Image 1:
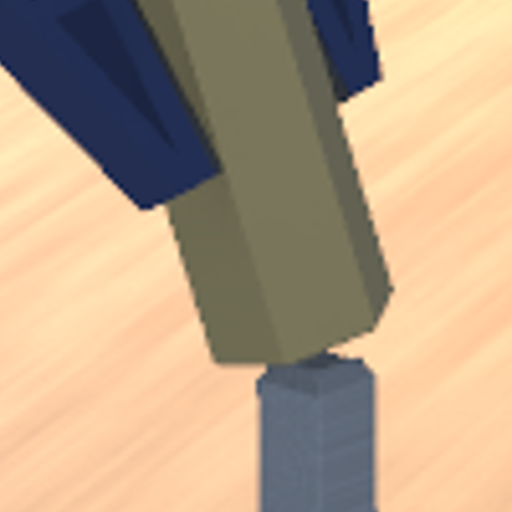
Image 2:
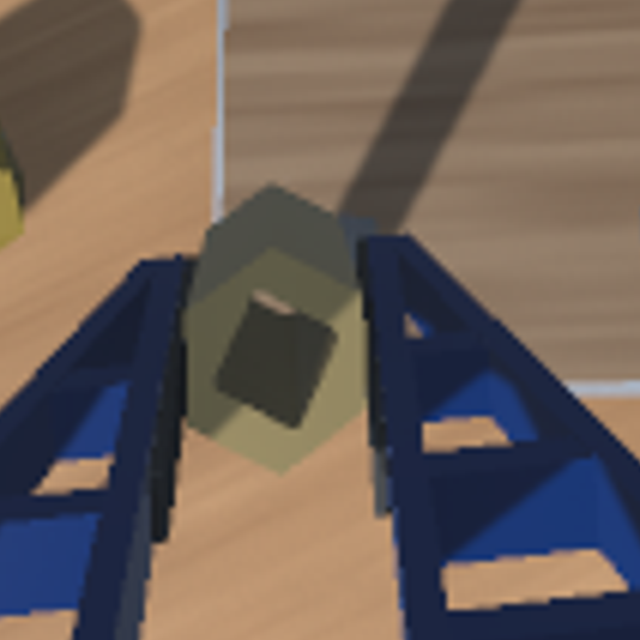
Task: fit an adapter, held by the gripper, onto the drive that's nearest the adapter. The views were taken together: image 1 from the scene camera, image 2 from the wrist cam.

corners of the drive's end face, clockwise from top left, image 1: [265, 361], [315, 344], [367, 358], [318, 375]
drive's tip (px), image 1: [316, 359]
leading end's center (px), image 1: [305, 330]
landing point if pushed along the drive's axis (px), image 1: [305, 355]
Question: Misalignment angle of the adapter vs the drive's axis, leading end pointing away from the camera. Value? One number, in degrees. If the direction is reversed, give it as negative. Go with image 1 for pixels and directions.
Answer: 2
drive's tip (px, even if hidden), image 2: [280, 248]
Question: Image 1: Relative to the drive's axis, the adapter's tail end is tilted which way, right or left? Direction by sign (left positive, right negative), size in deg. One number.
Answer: 16
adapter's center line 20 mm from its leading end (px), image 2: [275, 315]
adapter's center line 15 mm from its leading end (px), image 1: [246, 139]
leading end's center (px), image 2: [274, 263]
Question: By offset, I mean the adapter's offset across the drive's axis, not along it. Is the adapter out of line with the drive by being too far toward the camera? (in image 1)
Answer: No
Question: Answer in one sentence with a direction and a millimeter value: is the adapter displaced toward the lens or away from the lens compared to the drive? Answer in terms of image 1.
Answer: It is displaced 1.0 mm away from the lens.
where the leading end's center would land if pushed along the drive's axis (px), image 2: [278, 263]
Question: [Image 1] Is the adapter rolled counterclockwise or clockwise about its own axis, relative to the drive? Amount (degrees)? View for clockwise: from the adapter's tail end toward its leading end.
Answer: 28° clockwise
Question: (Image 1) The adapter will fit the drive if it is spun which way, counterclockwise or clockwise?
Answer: counterclockwise
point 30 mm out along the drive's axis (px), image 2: [198, 250]
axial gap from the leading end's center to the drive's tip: 1.9 mm
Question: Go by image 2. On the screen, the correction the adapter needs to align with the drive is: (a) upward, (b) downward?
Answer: (a) upward
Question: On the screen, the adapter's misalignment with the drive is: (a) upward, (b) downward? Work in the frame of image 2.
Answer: (b) downward
